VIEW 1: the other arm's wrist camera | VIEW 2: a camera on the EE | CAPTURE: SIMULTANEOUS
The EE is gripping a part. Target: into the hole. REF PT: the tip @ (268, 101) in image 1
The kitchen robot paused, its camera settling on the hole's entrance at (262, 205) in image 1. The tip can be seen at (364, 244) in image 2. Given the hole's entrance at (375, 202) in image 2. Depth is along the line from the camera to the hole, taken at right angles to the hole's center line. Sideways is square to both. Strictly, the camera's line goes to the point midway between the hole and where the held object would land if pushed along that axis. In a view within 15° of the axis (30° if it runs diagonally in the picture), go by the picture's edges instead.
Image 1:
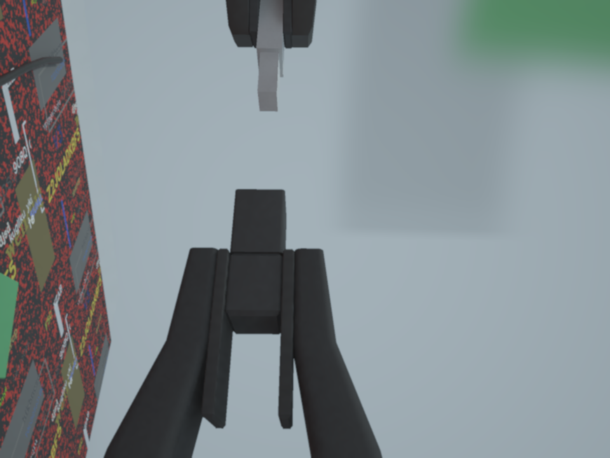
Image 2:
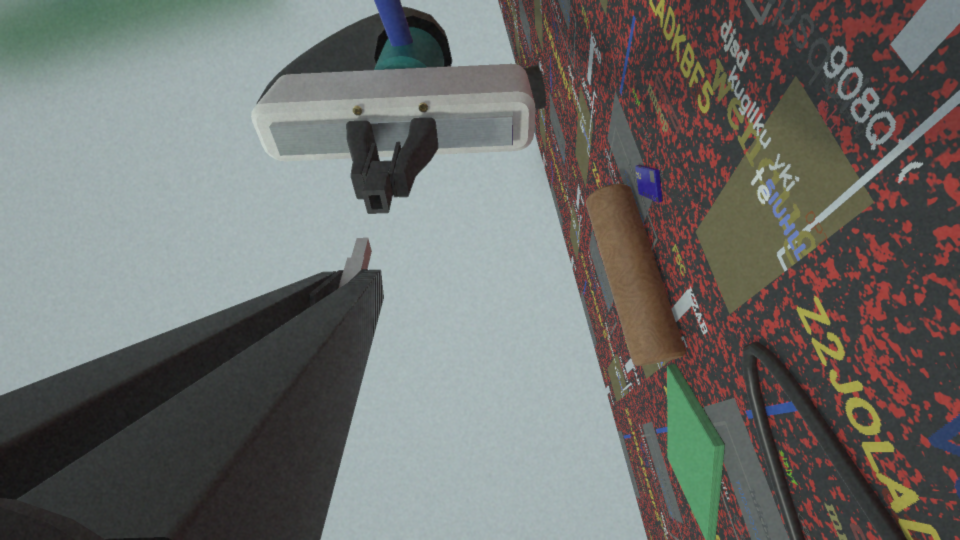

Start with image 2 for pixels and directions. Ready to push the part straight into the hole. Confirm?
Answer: Yes. It's lined up and straight, so slide it straight in.
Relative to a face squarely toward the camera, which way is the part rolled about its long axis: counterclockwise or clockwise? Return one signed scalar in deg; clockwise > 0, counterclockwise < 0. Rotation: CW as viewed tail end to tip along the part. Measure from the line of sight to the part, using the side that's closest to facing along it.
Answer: -23
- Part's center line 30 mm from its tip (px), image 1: (273, 14)
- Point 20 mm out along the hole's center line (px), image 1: (266, 128)
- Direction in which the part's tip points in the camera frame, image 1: [-0.01, 0.88, -0.48]
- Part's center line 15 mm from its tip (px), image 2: (357, 271)
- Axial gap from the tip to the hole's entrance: 27.8 mm
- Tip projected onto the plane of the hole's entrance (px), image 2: (375, 202)
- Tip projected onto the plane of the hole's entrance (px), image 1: (262, 205)
